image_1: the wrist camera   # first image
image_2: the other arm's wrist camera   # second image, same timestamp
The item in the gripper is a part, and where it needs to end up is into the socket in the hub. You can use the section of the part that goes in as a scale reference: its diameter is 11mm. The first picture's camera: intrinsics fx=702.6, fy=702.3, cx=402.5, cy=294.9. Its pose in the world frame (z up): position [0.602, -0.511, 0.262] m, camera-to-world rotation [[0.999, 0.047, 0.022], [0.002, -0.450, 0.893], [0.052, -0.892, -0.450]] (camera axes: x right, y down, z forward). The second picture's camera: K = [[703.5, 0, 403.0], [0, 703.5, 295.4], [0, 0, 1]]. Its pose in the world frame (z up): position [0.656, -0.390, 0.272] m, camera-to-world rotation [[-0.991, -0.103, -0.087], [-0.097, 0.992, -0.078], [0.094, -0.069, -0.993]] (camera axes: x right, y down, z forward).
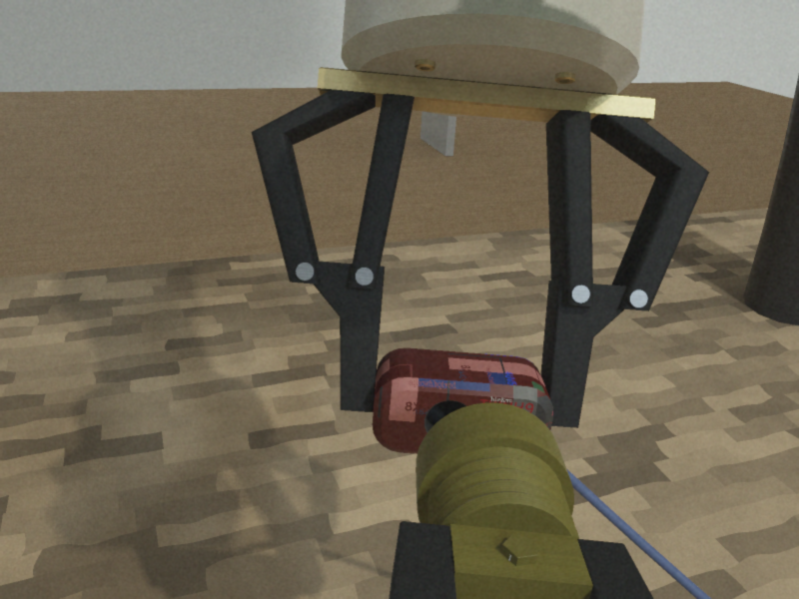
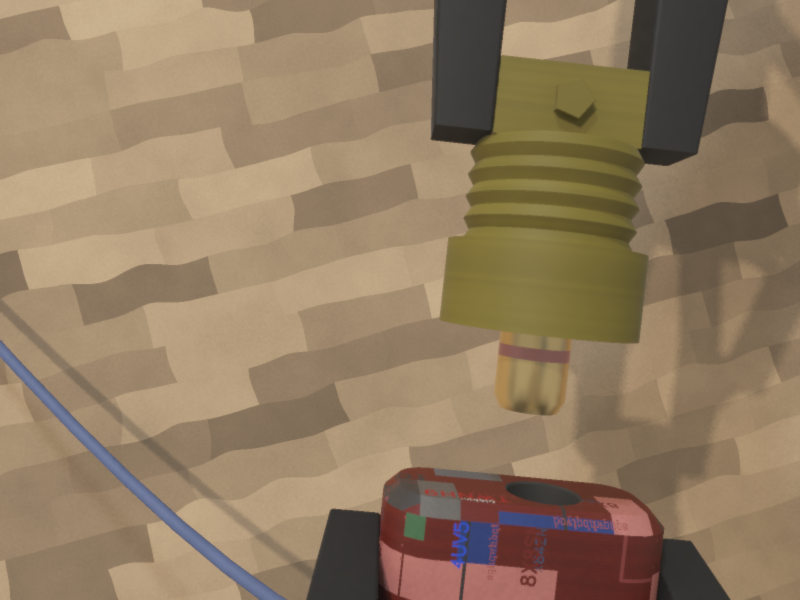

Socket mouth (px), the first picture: x=449, y=422
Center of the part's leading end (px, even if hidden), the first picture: x=481, y=434
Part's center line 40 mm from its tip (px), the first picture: x=506, y=559
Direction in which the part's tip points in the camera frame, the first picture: [0.00, -0.36, 0.93]
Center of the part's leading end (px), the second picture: x=527, y=409
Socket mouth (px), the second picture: x=542, y=492
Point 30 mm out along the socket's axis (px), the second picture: x=563, y=312
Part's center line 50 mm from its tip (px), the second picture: x=563, y=88
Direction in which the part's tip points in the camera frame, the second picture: [-0.11, 0.99, 0.02]
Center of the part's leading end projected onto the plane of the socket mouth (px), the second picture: x=517, y=501
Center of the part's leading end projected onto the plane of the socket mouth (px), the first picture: x=475, y=401
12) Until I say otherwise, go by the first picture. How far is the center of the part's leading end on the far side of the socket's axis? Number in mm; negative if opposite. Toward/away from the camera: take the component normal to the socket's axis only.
-5
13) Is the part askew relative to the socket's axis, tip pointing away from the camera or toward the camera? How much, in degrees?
0°
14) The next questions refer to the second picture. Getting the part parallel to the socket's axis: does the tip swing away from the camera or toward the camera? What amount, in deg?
0°
